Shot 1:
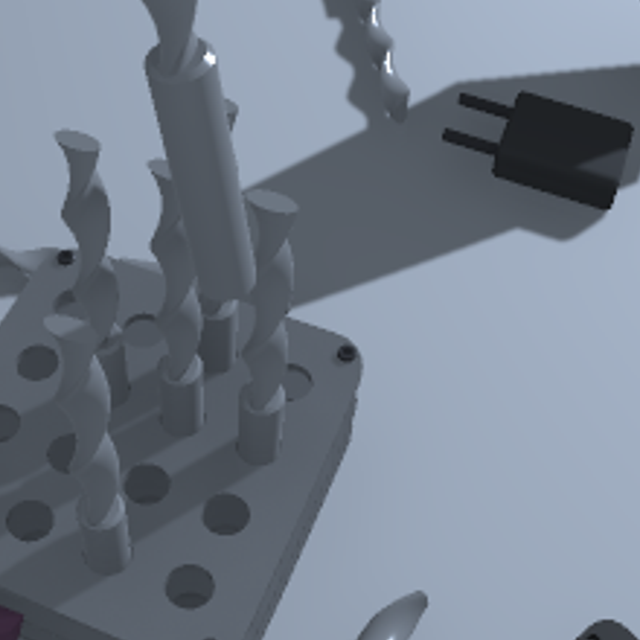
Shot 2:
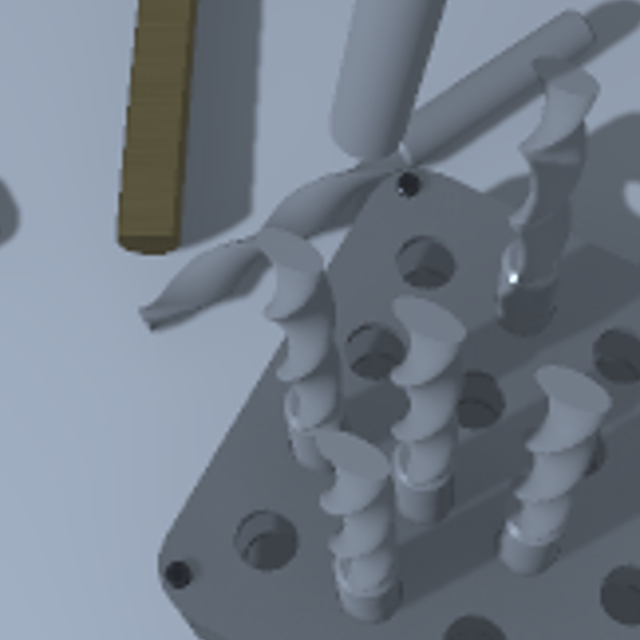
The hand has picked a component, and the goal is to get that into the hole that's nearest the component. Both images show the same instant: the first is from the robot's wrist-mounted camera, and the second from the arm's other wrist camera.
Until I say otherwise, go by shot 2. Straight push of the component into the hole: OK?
No. Tilt the component's tail end 8° left, pivoting on its lower end. Then slide it straight in.
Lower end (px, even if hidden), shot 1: [227, 281]
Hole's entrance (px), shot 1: [225, 514]
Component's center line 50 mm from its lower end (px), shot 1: [180, 62]
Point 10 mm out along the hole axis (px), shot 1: [226, 493]
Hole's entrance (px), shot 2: [375, 351]
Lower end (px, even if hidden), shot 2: [366, 129]
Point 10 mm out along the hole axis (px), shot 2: [374, 331]
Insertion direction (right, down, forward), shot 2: [-0.09, 0.52, 0.85]
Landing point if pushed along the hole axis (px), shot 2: [376, 351]
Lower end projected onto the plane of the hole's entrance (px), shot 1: [224, 514]
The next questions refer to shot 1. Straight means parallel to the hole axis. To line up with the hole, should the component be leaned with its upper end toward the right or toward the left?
Its upper end should be leaned toward the right.
